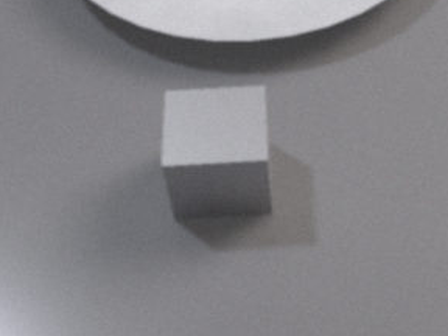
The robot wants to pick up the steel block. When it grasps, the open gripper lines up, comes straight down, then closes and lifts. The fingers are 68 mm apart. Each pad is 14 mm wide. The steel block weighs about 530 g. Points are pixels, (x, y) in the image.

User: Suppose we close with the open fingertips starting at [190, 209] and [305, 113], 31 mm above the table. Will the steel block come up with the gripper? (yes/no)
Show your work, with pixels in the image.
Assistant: Way in: clear.
The fingers overlap it by 8 mm from their tips.
They meet a corner or a slope.
That's too steep for friction to hold.
Answer: no
